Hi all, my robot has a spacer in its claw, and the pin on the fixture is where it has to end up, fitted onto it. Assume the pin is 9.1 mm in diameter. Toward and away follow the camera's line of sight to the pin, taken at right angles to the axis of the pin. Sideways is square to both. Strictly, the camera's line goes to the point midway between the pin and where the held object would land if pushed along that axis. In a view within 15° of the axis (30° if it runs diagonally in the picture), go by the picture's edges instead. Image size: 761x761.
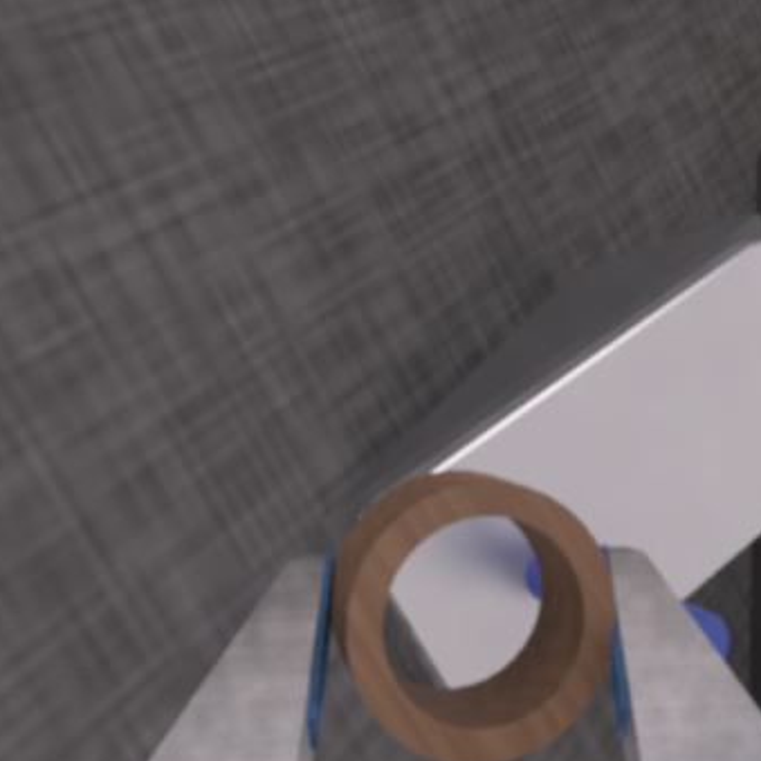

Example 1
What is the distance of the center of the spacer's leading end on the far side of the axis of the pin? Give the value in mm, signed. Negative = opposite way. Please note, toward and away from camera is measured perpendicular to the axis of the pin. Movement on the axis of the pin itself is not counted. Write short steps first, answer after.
Leading end at (453, 593), pin at (700, 645)
Gap along the axis ≈ 8.0 mm
Pushed straight on, it lands at (428, 578)
Its miss has a component of 273.7 px to the near side
Scale that way ≈ 6.92 px/mm
Offset = 273.7 / 6.92 = 39.6 mm
Answer: -39.6

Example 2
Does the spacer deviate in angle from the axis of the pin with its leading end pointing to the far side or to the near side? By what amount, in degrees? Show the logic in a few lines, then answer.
If it were straight, the spacer would be seen about 25° from end-on
It's seen about 15° from end-on
Its back end leans 25 - 15 = 10° to the near side, so its leading end points to the far side
Answer: 10° to the far side

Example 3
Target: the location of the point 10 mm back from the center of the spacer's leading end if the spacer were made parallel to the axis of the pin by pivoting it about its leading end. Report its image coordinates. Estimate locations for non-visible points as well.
(488, 614)

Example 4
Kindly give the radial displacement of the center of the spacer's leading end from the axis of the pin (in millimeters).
40.3
